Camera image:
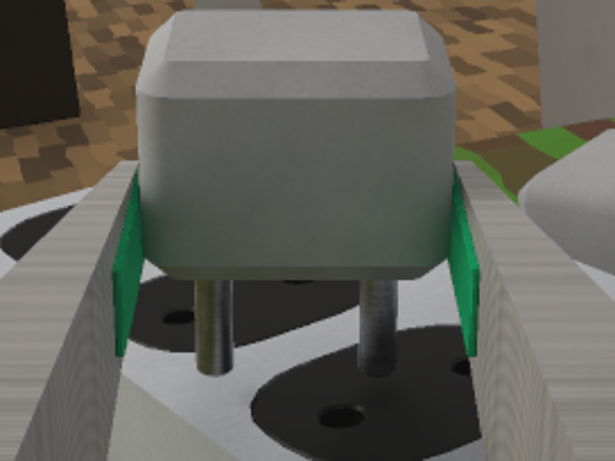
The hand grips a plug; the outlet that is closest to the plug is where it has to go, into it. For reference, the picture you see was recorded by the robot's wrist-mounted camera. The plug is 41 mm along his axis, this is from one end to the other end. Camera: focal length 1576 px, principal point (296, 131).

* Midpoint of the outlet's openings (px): (409, 389)
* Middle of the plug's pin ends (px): (296, 370)
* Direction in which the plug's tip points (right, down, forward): [0.00, 0.94, 0.35]
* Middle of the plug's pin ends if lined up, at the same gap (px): (407, 369)
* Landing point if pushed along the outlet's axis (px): (298, 390)
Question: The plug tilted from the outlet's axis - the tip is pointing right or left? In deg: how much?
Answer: 5° left
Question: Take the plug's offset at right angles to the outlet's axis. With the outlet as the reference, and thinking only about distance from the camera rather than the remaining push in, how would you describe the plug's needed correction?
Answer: Closer to the camera
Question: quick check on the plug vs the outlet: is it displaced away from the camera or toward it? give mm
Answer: away from the camera, 2 mm
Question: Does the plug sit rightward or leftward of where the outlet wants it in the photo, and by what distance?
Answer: Leftward, 13 mm
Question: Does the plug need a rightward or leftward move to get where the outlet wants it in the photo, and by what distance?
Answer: Rightward, 13 mm
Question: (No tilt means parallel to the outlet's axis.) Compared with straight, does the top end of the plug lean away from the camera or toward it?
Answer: toward
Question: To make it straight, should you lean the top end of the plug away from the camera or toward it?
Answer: away
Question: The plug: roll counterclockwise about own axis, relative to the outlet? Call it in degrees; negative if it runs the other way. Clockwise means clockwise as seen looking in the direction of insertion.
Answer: -32
